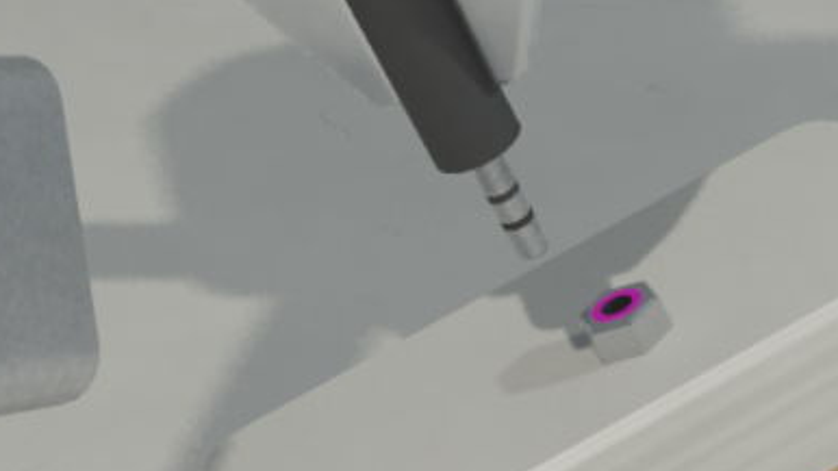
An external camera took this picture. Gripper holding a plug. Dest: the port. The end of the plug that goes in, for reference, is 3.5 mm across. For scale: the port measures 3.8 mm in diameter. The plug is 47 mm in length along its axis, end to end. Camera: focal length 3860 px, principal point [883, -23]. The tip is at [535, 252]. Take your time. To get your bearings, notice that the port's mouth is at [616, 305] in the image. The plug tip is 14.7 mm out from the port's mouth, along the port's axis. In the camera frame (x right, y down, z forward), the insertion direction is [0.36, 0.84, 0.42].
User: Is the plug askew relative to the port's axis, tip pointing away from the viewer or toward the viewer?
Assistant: Away
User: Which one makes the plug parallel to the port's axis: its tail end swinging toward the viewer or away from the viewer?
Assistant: Away
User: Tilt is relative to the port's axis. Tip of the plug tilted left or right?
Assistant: Right
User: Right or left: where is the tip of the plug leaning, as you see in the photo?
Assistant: right
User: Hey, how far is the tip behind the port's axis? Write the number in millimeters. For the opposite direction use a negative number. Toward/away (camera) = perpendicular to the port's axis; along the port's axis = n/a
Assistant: -10
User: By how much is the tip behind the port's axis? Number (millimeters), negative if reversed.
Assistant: -10
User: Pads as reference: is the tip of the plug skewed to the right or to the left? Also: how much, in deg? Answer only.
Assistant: Right, 1°
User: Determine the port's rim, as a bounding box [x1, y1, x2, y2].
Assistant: [600, 294, 633, 316]
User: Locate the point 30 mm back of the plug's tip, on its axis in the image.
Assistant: [409, 17]
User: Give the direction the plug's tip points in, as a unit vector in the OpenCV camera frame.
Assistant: [0.38, 0.81, 0.45]
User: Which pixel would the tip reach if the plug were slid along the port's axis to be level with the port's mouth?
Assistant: [591, 366]
